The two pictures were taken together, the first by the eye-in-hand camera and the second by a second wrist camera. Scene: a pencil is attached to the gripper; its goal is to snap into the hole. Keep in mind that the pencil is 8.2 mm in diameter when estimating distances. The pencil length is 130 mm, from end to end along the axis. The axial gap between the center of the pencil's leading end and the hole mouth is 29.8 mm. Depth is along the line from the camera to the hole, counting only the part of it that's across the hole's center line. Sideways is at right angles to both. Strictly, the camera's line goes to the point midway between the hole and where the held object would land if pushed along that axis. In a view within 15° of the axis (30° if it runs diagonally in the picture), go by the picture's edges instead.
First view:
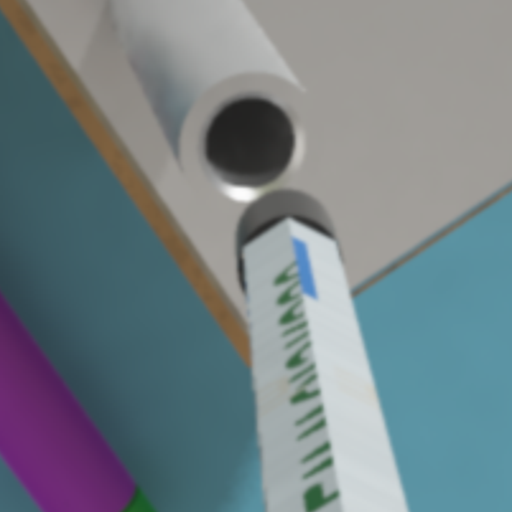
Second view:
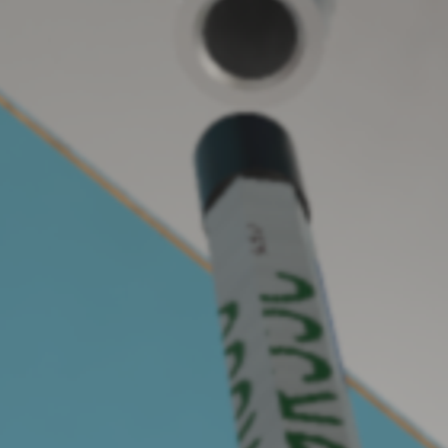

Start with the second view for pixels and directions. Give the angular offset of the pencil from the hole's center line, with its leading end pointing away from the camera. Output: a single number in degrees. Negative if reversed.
-0.9

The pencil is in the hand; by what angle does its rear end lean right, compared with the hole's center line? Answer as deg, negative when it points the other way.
+11.2

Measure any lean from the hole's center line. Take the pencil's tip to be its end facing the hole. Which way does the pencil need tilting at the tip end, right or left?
Right
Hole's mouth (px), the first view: [251, 146]
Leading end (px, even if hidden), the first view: [284, 237]
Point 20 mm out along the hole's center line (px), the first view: [291, 213]
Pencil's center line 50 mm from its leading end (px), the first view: [312, 397]
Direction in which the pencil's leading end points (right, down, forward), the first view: [0.00, -0.44, 0.90]
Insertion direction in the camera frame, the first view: [-0.15, -0.54, 0.83]
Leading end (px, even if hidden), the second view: [244, 154]
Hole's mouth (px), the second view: [248, 37]
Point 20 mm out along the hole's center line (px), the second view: [224, 108]
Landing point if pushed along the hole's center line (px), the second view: [278, 43]
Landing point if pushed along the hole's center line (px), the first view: [226, 133]

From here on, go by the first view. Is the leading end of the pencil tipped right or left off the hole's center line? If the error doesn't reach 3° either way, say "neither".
Right

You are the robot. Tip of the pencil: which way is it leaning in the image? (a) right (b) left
a
